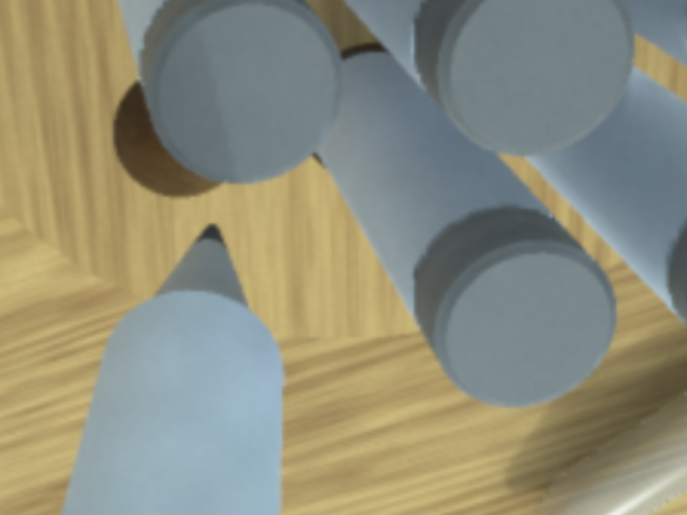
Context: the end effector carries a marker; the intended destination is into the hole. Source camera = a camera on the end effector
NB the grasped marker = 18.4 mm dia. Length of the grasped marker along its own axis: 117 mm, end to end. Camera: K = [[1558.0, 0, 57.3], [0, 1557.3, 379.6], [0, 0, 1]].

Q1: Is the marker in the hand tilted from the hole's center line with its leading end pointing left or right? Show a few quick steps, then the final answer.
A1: Leading end at (212, 230)
50 mm back along its center line: (185, 418)
If it were straight, that would be at (272, 412)
The difference has a component of 84.1 px left
At about 10.48 px/mm, that's 84.1 / 10.48 = 8.0 mm
Its rear end leans asin(8.0 / 50) = 9° that way, so its leading end points right
Answer: right
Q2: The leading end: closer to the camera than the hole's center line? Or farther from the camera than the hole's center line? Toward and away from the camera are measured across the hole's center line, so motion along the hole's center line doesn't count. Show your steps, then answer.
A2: Leading end at (212, 230), hole at (182, 130)
Gap along the axis ≈ 37.0 mm
Pushed straight in, it lands at (182, 142)
Its miss has a component of 10.7 px farther from the camera
Scale that way ≈ 6.58 px/mm
Offset = 10.7 / 6.58 = 1.6 mm
Answer: farther
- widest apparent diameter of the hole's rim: 141 px
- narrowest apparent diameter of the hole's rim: 134 px
